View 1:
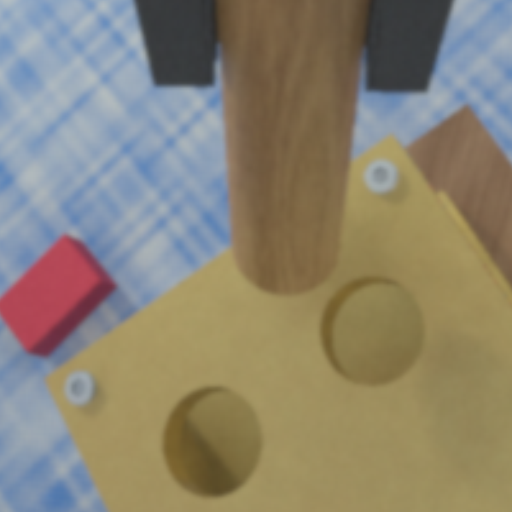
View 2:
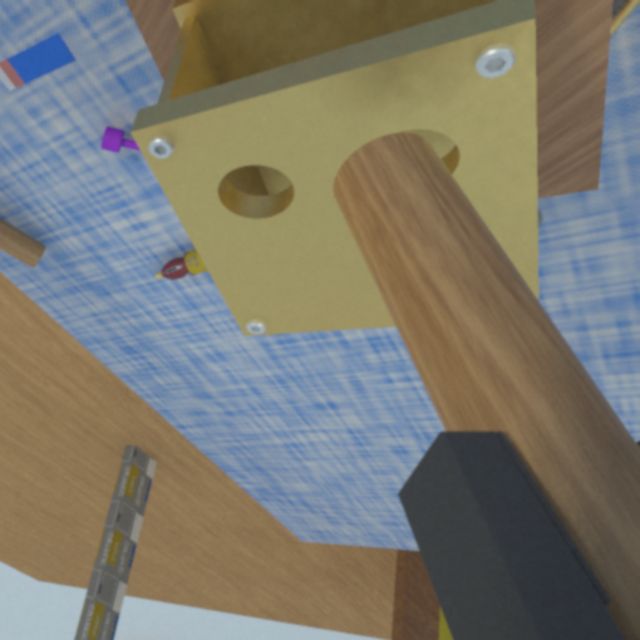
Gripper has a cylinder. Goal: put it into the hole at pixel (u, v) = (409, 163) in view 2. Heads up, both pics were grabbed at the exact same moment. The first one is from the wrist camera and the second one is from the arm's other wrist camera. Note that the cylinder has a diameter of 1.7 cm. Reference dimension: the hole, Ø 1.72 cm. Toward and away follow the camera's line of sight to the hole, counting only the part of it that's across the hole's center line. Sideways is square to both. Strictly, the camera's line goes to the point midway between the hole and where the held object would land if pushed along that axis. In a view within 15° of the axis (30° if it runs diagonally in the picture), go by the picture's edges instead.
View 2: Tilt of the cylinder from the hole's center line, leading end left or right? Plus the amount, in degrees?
left, 21 degrees
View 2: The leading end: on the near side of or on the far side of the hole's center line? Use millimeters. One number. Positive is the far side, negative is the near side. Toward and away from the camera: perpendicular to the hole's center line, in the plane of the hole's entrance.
-13.8
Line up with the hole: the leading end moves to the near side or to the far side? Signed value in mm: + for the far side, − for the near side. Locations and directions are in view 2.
+13.8
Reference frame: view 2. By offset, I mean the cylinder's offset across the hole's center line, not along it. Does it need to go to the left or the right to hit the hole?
right
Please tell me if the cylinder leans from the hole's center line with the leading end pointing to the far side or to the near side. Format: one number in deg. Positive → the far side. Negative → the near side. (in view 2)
+6
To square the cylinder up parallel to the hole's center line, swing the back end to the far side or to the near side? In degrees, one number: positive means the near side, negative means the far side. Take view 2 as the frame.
-6
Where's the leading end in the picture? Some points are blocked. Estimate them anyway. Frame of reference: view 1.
(286, 242)
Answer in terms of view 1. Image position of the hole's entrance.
(371, 330)
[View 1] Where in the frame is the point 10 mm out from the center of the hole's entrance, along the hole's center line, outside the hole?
(356, 322)
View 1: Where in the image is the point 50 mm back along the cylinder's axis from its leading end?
(290, 82)
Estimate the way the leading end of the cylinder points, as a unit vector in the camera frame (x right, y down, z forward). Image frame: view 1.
[0.01, 0.55, 0.84]
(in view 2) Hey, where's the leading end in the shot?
(382, 175)
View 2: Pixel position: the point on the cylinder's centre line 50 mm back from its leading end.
(509, 396)
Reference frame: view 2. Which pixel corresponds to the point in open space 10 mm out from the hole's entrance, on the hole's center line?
(407, 199)
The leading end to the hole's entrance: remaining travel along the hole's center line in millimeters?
17.4 mm
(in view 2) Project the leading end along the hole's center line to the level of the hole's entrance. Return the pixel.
(389, 109)
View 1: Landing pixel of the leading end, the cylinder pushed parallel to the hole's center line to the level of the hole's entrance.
(317, 261)
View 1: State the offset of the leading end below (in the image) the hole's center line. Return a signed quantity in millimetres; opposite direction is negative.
-5.3
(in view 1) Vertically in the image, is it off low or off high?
High
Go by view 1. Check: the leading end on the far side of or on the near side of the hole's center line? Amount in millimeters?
far side, 13.5 mm
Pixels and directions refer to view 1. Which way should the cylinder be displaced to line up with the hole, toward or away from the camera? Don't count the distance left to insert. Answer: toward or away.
toward
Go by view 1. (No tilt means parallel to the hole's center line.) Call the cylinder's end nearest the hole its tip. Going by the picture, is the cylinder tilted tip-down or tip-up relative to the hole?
tip-down
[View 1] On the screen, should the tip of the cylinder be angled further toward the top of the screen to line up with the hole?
Yes
